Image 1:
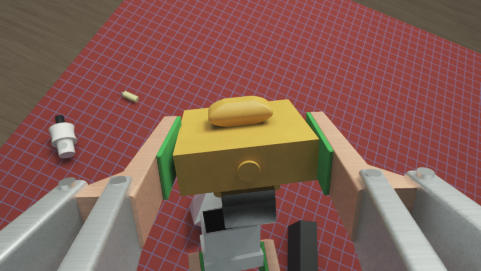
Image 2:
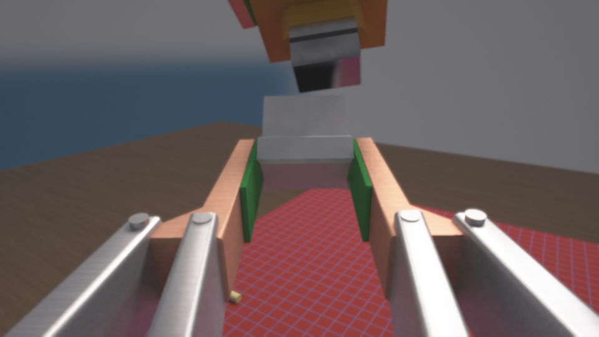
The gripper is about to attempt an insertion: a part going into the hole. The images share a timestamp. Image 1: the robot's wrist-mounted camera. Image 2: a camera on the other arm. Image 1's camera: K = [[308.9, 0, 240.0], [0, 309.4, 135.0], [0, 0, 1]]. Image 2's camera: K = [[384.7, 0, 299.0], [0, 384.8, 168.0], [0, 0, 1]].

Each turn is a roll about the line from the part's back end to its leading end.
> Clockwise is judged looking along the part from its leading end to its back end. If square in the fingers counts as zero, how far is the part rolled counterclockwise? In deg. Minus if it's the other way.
-5
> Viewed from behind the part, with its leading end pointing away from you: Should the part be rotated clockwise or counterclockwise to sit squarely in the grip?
clockwise
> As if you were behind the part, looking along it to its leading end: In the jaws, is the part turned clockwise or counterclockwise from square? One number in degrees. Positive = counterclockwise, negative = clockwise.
+5
